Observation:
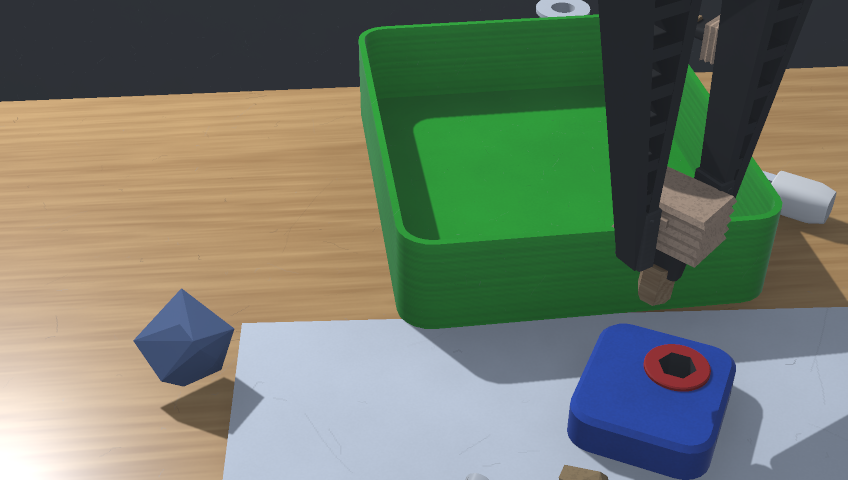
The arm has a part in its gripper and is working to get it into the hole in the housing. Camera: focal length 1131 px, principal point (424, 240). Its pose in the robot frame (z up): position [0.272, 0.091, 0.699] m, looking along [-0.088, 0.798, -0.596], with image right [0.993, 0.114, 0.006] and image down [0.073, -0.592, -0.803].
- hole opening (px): (677, 365)
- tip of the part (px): (652, 297)
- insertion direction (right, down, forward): [-0.01, 0.80, 0.60]
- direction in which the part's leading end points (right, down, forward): [-0.07, 0.80, 0.60]
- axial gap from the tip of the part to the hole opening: 27 mm
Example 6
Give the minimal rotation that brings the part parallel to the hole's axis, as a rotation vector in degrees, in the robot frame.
[0, -4, 0]
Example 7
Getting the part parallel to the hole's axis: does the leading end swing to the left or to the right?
right
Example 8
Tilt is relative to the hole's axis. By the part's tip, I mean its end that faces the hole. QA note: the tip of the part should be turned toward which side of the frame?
Right
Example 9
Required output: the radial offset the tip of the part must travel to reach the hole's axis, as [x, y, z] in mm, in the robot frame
[11.1, 0.6, 0.0]
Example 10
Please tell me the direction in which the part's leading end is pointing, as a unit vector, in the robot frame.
[-0.07, 0.00, -1.00]
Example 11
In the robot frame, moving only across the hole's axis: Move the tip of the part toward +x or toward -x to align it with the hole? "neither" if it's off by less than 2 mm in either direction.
+x
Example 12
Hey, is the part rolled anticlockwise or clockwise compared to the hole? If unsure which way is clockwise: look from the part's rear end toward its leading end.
clockwise
